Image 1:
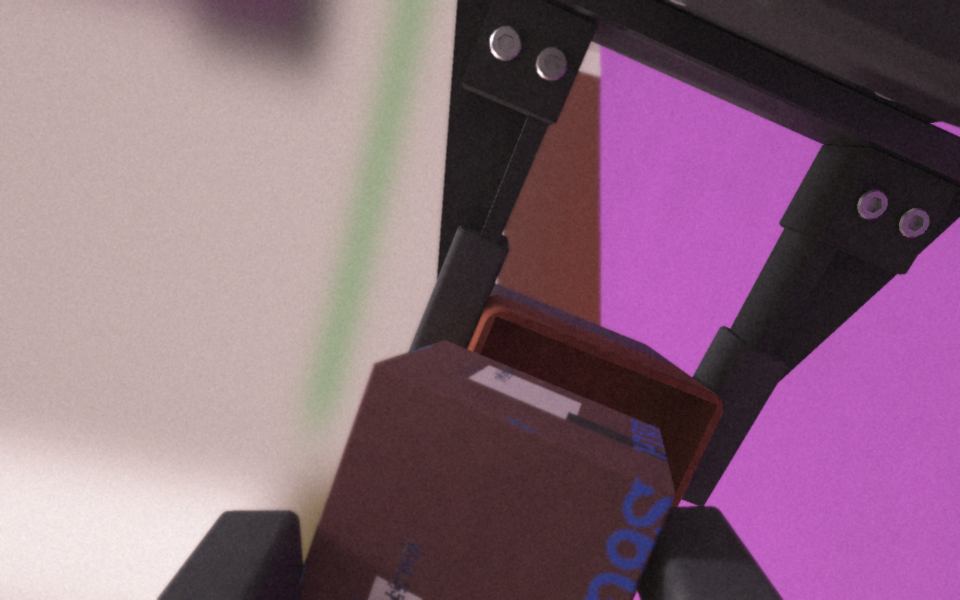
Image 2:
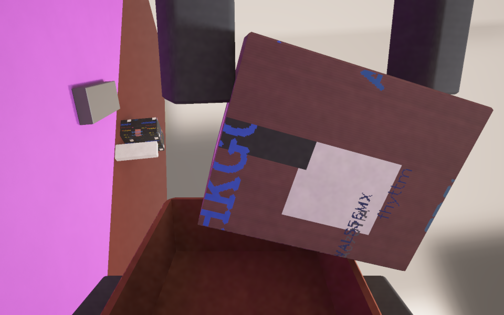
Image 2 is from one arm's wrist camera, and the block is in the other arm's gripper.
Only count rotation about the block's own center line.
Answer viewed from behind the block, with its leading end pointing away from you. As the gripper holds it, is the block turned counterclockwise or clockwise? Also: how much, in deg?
21° clockwise
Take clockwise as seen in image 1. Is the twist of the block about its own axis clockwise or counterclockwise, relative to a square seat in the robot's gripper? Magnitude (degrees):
21° clockwise
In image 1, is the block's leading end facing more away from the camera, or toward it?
Away
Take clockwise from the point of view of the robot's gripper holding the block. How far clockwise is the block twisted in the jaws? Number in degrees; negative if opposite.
21
